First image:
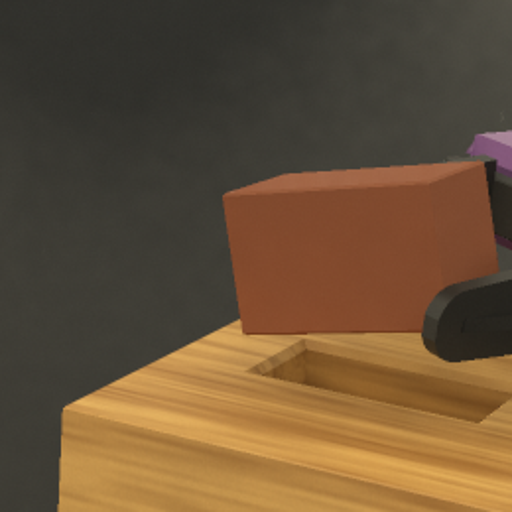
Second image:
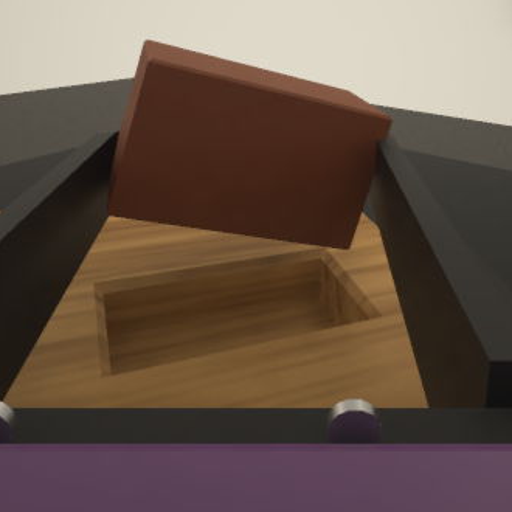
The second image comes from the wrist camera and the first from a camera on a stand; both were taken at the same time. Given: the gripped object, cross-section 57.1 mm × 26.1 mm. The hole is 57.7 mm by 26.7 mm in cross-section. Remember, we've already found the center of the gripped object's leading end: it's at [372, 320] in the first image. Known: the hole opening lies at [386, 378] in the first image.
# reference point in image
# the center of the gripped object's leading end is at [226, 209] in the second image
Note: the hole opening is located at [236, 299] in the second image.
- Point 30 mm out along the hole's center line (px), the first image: [394, 259]
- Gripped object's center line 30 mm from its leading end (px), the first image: [354, 195]
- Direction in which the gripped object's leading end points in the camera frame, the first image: [0.14, 0.99, 0.06]
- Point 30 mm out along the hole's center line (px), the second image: [243, 180]
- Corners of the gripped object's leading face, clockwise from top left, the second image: [112, 170], [312, 204], [345, 249], [109, 216]
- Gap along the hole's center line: 17.7 mm
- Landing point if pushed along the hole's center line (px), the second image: [223, 273]
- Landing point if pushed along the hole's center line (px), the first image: [367, 391]

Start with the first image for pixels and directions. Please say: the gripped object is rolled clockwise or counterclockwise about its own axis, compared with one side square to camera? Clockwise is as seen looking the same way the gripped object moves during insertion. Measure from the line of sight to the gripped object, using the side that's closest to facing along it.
Clockwise

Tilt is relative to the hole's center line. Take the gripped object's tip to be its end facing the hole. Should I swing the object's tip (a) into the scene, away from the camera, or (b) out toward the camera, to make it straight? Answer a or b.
a

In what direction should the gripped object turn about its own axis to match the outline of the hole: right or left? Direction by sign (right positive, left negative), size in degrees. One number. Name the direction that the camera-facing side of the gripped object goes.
5.8

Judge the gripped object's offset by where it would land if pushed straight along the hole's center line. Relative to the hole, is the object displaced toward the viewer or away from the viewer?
Toward the viewer

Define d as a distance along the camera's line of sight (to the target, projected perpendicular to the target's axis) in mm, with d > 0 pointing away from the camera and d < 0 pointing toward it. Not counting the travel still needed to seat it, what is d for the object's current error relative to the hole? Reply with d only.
-9.9

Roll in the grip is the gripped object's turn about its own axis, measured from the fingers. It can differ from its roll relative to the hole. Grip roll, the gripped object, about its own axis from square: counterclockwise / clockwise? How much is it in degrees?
Counterclockwise, 17.2°
